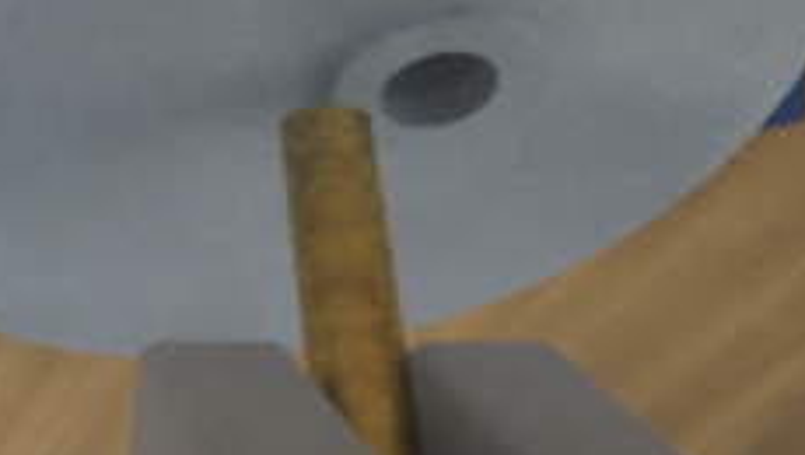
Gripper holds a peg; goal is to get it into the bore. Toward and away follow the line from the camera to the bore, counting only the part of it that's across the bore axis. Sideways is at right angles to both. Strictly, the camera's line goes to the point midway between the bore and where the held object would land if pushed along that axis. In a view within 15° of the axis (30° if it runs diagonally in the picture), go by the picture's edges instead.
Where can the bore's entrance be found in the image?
[438, 91]
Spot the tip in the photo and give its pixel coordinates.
[324, 126]
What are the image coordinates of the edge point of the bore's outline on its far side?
[448, 124]
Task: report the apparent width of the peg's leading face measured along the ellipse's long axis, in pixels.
92
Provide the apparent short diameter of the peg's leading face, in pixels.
43
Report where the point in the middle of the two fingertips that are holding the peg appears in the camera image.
[333, 448]
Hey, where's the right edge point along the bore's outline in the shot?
[498, 73]
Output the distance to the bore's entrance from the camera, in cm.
12.8 cm
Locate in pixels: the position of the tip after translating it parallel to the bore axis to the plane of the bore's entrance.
[316, 102]
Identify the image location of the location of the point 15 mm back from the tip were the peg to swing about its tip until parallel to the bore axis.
[374, 279]
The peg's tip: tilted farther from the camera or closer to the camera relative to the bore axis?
Closer
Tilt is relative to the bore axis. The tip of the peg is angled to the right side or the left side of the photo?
It is angled to the right side.
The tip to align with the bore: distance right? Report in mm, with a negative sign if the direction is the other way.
8.9
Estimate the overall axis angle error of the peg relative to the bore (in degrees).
12
